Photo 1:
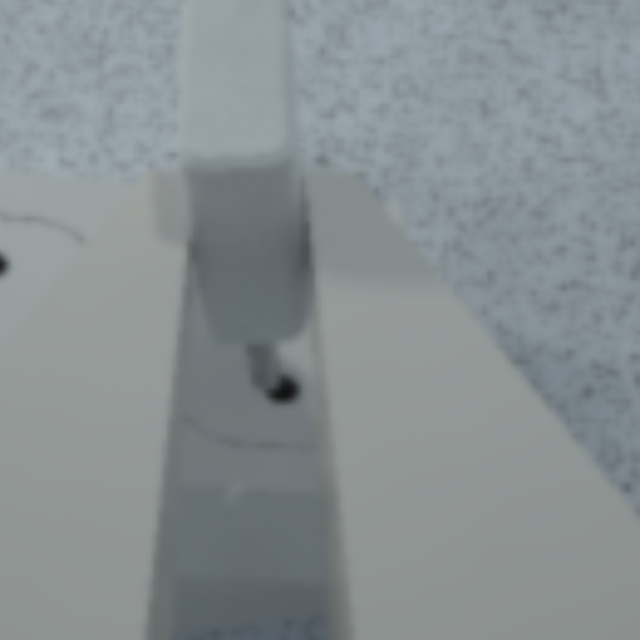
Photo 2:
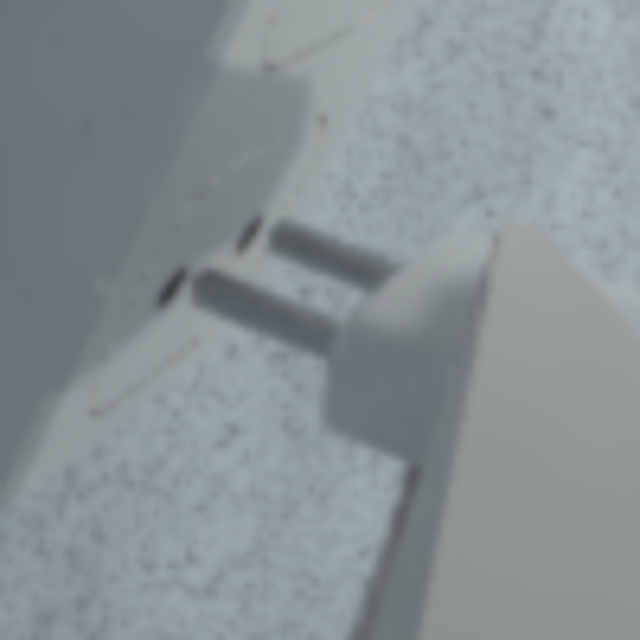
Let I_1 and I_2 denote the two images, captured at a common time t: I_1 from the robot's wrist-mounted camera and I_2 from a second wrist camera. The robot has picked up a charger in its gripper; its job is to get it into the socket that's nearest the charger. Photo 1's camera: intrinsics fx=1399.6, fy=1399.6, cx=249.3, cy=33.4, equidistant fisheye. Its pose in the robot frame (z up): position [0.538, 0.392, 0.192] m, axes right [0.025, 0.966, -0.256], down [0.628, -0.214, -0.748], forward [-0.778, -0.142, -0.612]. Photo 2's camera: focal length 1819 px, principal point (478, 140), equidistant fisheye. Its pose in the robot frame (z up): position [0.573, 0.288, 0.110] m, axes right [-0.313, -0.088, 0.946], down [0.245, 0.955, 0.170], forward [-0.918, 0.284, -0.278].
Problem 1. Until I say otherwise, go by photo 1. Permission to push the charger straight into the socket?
No. Tilt the charger's rear end 13 degrees right and 3 degrees away from the camera, pivoting on its leading end. Move the charger 2.2 mm right and 1.1 mm away from the camera. Then push it straight in.
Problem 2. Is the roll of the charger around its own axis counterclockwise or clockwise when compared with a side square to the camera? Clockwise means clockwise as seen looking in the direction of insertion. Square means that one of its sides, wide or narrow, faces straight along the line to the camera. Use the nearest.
Clockwise
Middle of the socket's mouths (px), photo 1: (278, 337)
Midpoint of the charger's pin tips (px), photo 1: (265, 328)
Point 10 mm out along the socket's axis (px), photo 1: (289, 294)
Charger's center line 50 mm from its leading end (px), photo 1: (236, 70)
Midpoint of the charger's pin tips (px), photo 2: (237, 258)
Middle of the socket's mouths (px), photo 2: (212, 261)
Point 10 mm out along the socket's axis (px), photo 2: (288, 312)
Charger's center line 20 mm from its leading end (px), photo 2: (409, 327)
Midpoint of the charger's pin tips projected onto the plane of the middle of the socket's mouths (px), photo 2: (218, 245)
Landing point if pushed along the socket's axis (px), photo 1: (263, 339)
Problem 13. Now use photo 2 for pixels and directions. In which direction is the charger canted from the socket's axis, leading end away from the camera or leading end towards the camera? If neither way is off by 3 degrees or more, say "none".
Away
